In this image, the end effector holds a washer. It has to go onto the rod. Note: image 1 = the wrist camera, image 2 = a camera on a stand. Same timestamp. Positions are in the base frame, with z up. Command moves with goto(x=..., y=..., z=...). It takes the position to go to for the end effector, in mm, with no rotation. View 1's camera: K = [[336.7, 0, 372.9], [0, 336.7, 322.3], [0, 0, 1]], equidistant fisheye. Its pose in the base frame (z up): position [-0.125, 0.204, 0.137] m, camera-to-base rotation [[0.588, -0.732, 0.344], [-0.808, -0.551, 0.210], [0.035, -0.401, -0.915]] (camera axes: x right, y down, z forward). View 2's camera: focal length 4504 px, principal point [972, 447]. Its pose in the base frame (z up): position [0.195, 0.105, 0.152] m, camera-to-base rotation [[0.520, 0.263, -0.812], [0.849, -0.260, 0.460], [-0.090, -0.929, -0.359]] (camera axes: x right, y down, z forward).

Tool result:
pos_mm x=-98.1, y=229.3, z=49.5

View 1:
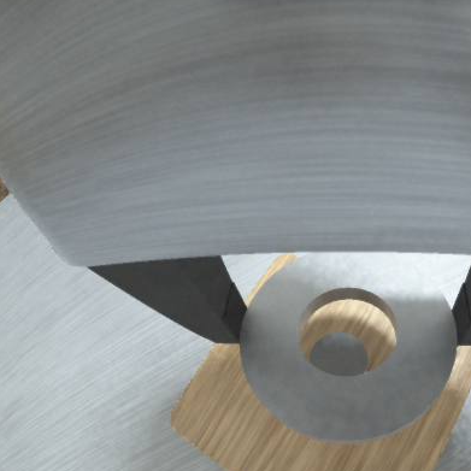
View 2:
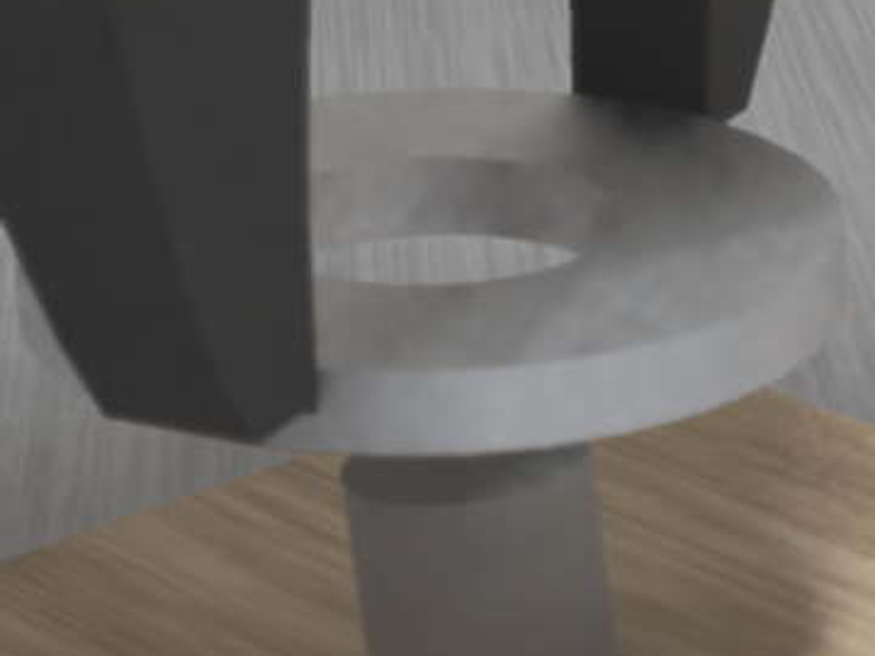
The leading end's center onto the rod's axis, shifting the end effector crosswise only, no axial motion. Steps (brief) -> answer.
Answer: Now at x=-98.1, y=229.3, z=49.5
Move by x=-3.4, y=2.0, z=0.0
x: -98.1 - 3.4 = -101.5
y: 229.3 + 2.0 = 231.3
z: 49.5 + 0.0 = 49.5
Answer: goto(x=-101.5, y=231.3, z=49.5)
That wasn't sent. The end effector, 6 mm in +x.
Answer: goto(x=-92.1, y=229.3, z=49.5)
